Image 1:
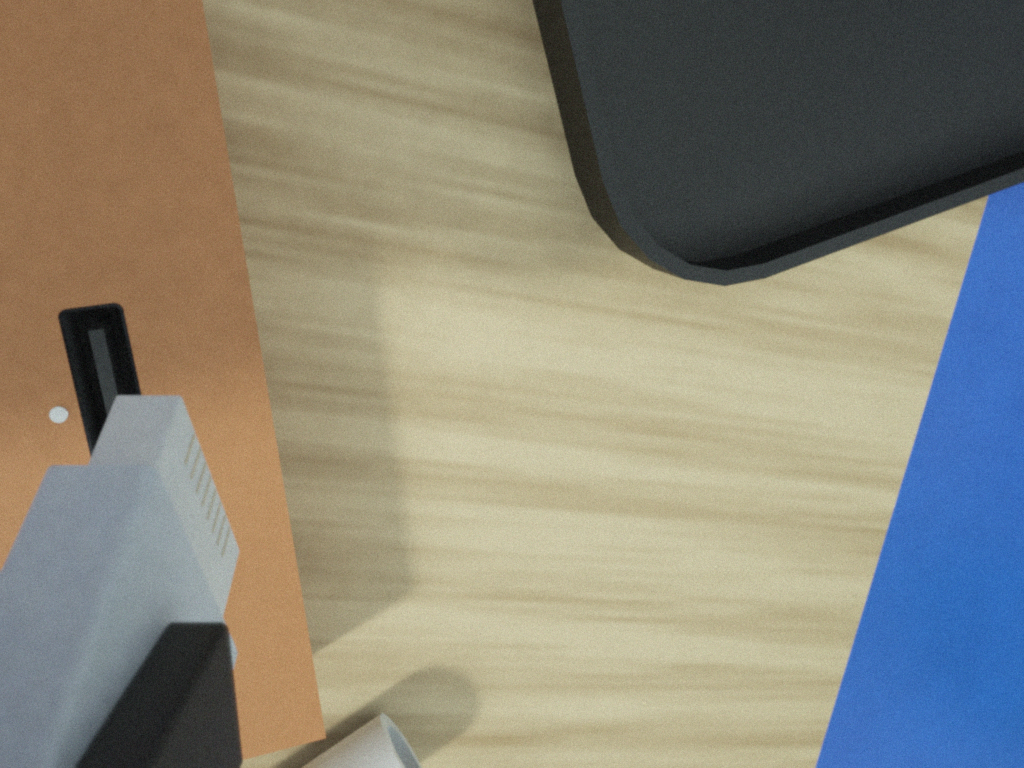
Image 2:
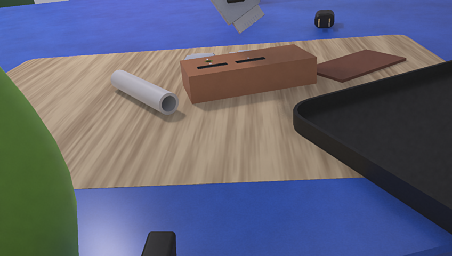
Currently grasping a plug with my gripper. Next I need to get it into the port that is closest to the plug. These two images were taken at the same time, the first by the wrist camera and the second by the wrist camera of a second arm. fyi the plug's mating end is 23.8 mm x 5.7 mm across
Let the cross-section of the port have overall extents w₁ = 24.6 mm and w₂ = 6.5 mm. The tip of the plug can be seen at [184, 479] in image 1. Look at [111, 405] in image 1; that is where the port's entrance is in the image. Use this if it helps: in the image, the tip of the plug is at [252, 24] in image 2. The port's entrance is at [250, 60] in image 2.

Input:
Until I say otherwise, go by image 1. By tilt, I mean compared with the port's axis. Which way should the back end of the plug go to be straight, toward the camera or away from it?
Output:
Toward the camera, by 34°.

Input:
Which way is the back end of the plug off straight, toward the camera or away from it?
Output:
Away from the camera, by 34°.

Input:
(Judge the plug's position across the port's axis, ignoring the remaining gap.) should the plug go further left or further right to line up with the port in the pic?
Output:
further left

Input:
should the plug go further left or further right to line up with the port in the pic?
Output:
further left

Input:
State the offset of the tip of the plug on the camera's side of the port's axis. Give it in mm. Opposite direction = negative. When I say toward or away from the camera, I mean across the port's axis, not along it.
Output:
3.5

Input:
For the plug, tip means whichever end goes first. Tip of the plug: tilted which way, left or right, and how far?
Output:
7° to the right

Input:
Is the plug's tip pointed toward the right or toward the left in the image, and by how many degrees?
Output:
Toward the right, 7°
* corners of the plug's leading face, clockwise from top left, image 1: [116, 393], [182, 393], [240, 549], [186, 549]
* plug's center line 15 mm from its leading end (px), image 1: [139, 618]
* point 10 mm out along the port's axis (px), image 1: [103, 430]
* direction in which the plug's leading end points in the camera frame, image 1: [0.00, -0.72, 0.70]
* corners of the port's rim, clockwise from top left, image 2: [235, 61], [263, 57], [265, 59], [237, 63]
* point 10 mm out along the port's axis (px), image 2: [249, 48]
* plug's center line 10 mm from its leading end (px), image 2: [244, 13]
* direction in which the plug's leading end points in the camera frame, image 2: [0.60, 0.78, 0.18]
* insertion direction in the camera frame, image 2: [0.08, 0.90, 0.43]
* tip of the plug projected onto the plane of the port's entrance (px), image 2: [254, 63]
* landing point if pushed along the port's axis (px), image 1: [189, 391]
